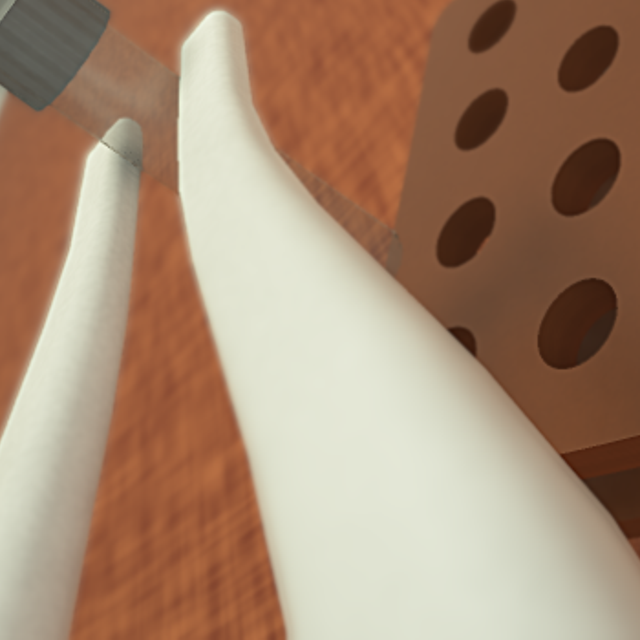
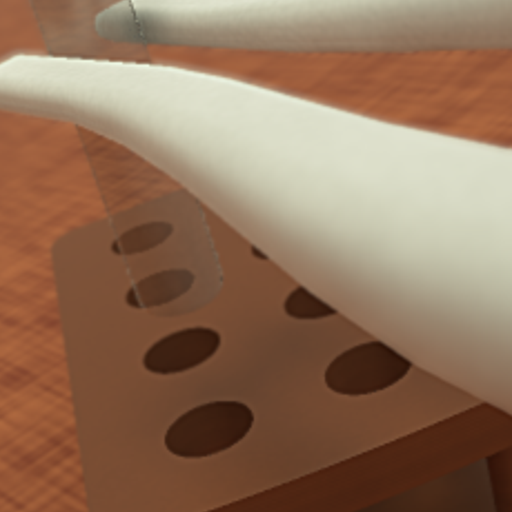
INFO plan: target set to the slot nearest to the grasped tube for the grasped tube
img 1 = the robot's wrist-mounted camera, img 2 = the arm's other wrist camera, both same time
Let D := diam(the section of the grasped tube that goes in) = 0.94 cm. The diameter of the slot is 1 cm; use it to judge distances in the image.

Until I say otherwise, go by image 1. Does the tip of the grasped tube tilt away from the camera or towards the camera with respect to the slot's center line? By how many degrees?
0 degrees
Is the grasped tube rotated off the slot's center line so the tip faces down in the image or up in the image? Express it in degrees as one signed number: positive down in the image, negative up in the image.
1
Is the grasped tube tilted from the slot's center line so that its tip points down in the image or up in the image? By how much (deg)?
1 degree down
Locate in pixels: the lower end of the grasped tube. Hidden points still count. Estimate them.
(373, 270)
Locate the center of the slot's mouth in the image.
(442, 366)
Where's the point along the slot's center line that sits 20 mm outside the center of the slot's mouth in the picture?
(309, 286)
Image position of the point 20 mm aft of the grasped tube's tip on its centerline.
(228, 171)
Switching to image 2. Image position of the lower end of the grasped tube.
(183, 295)
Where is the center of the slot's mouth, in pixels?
(208, 428)
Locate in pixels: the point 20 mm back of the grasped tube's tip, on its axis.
(125, 126)
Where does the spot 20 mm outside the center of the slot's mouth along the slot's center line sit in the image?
(152, 274)
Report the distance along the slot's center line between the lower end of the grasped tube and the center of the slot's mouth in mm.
14.2 mm
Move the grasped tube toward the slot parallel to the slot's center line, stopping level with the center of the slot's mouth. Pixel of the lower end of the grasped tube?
(220, 400)
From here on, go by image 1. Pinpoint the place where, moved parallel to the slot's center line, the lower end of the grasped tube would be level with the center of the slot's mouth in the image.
(463, 327)
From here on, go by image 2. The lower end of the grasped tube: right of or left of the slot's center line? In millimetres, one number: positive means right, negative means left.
2.3
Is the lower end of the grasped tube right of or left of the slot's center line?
right
